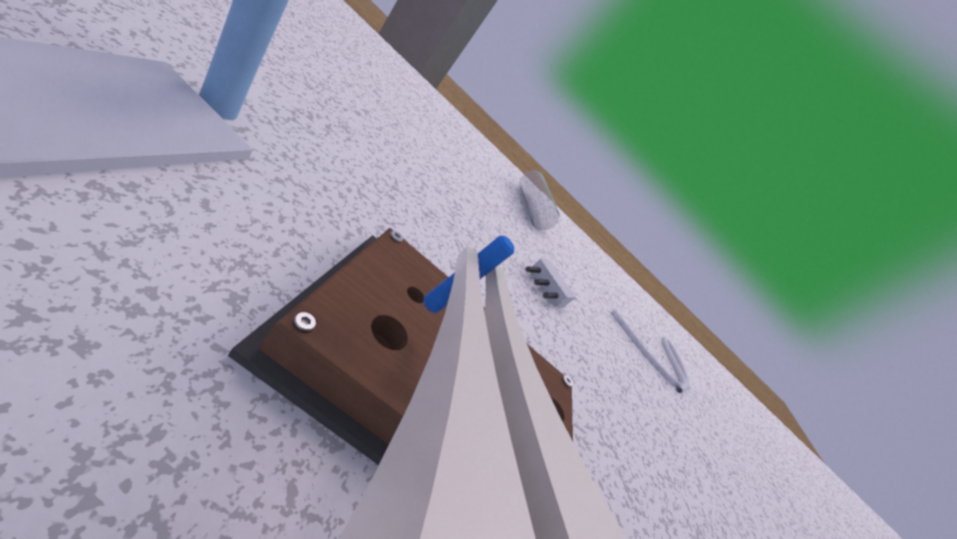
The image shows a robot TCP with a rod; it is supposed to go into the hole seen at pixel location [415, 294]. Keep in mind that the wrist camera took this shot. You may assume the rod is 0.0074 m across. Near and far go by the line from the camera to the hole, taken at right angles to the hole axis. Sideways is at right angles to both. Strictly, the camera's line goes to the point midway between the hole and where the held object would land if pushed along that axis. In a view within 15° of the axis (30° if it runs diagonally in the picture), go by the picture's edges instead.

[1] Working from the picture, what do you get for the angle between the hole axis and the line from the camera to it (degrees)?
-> 54

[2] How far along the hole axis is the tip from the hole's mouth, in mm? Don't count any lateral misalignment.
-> 13 mm

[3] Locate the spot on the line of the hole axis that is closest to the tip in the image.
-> (434, 275)

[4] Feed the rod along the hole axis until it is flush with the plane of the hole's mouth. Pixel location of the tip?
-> (409, 325)

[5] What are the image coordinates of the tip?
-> (429, 305)

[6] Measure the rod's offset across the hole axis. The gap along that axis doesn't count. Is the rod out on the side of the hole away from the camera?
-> No

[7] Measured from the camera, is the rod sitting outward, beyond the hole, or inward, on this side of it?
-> Inward

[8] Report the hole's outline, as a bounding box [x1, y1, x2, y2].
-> [406, 286, 424, 303]

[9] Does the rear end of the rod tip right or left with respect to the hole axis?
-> Right

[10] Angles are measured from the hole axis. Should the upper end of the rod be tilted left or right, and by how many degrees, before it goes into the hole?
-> Left, 6 degrees

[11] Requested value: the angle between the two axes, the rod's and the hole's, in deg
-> 6
